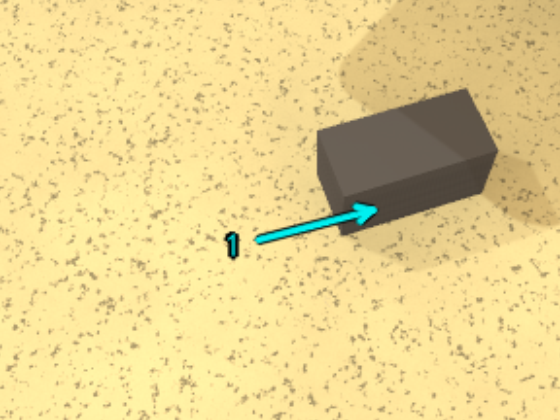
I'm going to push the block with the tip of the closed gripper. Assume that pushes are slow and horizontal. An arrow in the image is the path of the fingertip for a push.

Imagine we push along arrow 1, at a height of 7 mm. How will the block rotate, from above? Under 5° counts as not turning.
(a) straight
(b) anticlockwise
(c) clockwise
b
